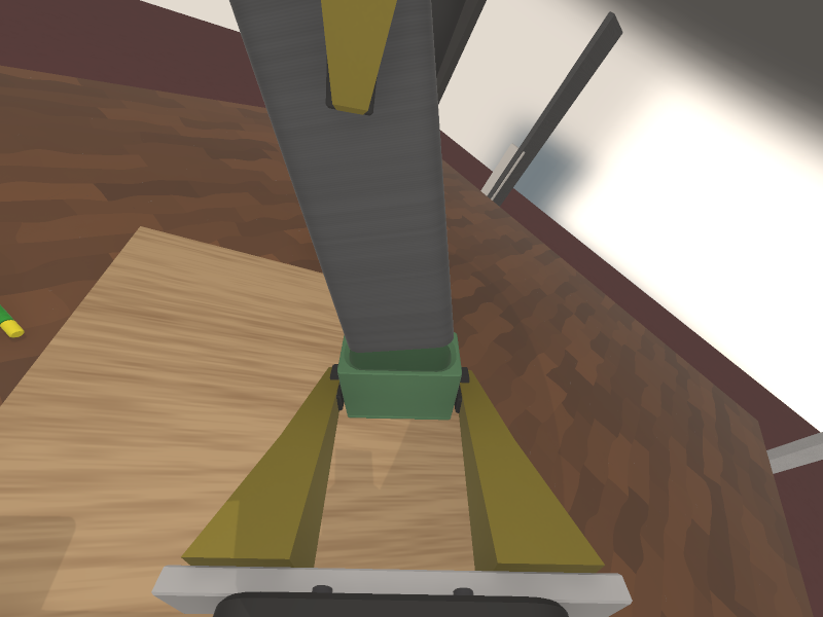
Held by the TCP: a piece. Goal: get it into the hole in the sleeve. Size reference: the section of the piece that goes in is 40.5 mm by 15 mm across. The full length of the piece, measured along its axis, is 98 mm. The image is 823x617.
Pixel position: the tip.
[400, 337]
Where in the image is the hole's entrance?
[400, 351]
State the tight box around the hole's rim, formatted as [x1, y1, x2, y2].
[348, 335, 451, 368]
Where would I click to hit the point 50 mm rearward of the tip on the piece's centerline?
[374, 210]
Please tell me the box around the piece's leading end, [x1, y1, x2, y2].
[350, 323, 452, 352]
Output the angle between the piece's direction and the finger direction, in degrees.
19 degrees
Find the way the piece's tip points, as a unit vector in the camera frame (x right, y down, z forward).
[0.14, 0.78, 0.61]
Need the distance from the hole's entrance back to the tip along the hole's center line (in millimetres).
9 mm
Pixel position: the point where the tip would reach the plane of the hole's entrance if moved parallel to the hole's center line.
[400, 351]
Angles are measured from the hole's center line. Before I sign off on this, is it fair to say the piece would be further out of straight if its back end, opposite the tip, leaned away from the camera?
Yes
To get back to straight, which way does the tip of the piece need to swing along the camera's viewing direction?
Away from the camera
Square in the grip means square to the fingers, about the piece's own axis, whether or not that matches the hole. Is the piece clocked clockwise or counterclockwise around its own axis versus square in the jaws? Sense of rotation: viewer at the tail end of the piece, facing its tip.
clockwise
